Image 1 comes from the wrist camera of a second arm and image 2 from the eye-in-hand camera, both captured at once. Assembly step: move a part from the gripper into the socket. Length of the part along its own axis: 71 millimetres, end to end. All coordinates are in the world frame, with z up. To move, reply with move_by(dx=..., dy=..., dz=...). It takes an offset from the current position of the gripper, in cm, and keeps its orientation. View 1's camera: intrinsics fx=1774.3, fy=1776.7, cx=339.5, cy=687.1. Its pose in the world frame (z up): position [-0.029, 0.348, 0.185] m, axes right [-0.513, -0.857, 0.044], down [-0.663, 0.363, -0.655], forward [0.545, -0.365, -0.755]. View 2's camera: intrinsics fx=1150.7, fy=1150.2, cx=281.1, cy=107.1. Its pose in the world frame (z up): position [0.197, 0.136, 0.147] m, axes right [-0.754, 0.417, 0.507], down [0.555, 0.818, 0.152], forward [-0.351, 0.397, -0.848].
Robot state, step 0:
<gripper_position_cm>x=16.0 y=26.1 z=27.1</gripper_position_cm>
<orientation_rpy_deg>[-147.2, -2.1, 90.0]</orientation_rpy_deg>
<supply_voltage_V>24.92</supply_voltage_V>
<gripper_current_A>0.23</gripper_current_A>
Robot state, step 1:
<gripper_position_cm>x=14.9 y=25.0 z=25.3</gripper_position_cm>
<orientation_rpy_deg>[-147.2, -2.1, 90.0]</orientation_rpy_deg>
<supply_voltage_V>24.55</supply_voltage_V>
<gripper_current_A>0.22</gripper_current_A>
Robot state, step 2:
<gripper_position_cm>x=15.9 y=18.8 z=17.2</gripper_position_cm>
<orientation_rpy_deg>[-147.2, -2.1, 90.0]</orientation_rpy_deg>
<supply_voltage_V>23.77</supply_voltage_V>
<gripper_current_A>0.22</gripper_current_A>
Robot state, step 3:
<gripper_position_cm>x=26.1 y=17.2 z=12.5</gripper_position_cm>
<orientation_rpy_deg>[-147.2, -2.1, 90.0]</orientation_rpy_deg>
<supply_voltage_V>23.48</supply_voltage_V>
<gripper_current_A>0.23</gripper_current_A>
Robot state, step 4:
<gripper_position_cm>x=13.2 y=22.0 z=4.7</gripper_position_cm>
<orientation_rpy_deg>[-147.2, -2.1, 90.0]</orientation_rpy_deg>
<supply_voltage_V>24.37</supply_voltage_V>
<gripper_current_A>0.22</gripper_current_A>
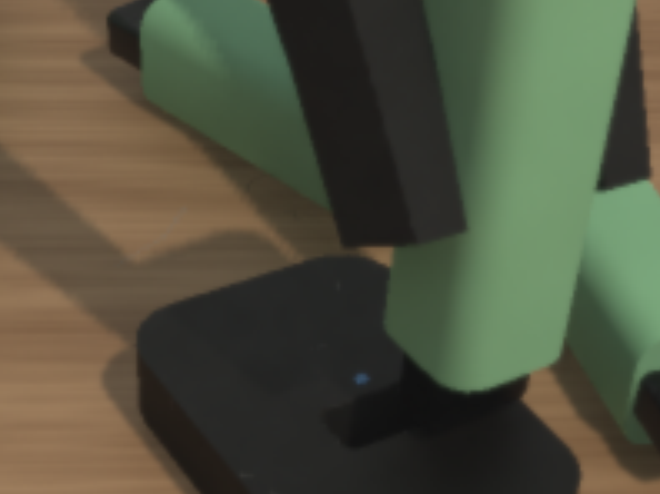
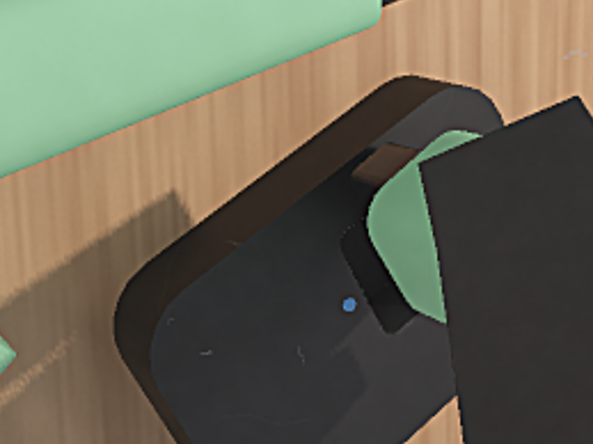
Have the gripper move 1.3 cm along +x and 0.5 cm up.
move_by(dx=1.3, dy=0.0, dz=0.5)

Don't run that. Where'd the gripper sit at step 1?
x=14.9 y=25.0 z=25.3
